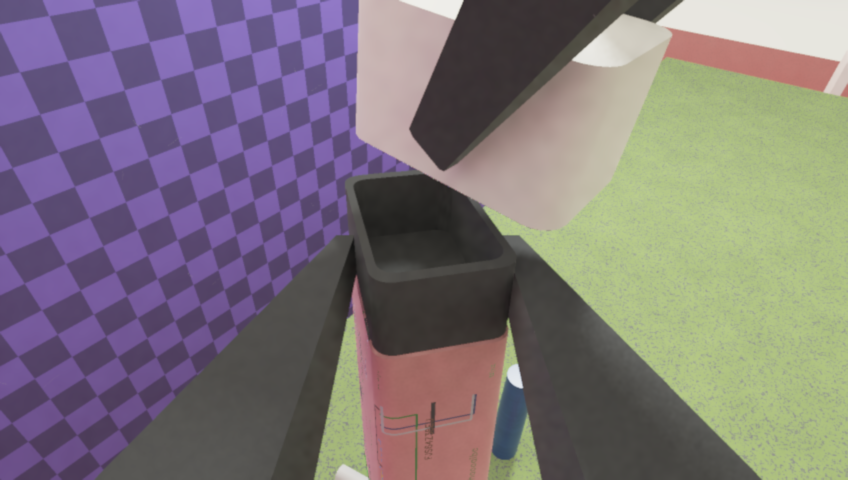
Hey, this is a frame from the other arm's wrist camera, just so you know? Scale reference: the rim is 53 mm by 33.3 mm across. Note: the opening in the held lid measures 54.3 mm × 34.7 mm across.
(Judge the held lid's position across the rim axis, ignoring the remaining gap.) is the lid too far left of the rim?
no

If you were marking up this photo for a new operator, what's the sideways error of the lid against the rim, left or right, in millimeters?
Right, 14.5 mm

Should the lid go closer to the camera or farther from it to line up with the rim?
Closer

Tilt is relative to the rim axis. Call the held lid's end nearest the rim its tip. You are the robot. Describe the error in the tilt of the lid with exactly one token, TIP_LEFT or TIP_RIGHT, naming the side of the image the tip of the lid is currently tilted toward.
TIP_LEFT

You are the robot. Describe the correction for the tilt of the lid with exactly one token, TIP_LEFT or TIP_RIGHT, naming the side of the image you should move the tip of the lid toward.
TIP_RIGHT

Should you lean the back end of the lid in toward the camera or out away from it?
away

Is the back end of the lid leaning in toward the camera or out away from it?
toward

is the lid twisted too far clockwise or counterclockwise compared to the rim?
counterclockwise

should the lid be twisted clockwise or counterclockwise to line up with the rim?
clockwise
